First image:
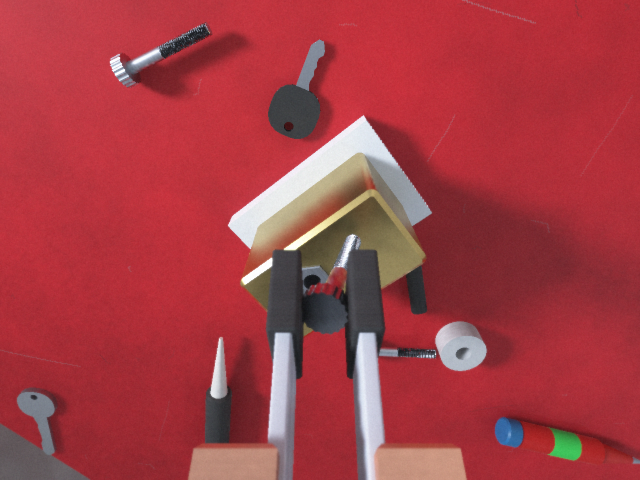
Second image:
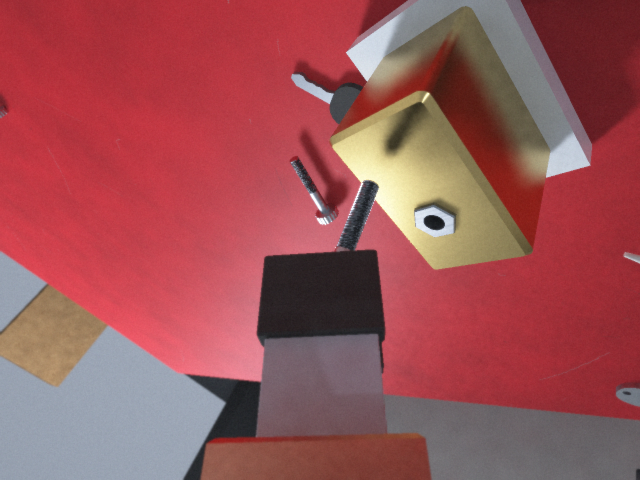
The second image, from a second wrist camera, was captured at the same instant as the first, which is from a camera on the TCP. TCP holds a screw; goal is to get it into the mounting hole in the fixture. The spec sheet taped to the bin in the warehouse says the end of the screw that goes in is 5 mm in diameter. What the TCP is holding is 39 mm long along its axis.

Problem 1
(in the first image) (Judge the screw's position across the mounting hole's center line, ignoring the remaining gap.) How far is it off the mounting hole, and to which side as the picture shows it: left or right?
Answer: 14.0 mm to the right
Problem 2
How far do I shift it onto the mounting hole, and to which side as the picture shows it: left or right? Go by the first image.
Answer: 14.0 mm to the left
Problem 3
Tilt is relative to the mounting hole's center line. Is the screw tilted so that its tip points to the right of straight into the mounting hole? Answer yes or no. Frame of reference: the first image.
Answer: yes
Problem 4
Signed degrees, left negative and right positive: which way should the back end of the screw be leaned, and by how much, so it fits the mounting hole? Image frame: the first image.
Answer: +15°
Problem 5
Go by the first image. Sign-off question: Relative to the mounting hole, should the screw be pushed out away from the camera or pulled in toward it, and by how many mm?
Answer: Out away from the camera, 16.7 mm
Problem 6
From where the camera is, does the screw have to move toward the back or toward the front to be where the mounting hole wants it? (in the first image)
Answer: back
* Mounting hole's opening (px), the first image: x=312, y=282
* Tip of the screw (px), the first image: x=353, y=241
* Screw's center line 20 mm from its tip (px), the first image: x=339, y=273
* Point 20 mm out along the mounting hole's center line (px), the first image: x=311, y=318
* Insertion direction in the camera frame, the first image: [0.00, -0.45, 0.90]
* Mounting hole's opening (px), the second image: x=434, y=222
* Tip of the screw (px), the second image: x=370, y=184
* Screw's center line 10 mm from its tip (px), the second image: x=358, y=216
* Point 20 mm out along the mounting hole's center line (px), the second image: x=413, y=277
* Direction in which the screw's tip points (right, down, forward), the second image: [0.36, -0.87, 0.34]
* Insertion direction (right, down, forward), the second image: [0.41, -0.73, 0.55]
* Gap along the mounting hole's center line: 3.8 mm
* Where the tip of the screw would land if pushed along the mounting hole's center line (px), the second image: x=375, y=175
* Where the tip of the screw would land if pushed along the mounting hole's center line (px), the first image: x=352, y=236
